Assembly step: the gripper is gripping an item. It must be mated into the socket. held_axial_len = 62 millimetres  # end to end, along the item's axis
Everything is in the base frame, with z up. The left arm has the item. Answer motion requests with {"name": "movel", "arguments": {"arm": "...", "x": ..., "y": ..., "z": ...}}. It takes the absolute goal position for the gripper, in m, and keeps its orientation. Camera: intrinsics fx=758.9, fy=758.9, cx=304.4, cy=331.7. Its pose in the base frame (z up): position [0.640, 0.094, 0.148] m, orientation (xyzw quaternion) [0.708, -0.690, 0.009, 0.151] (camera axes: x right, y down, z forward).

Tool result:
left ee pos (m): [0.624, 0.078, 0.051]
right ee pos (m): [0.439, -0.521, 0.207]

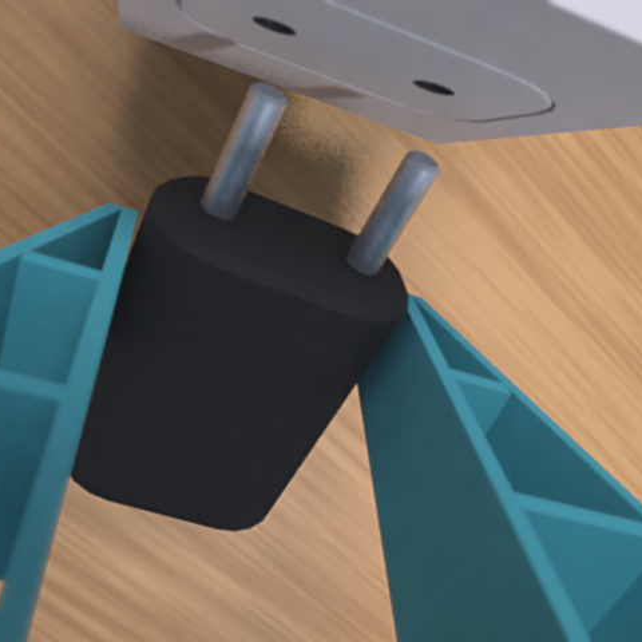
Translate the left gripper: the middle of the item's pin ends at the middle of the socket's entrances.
{"name": "movel", "arguments": {"arm": "left", "x": 0.631, "y": 0.078, "z": 0.050}}
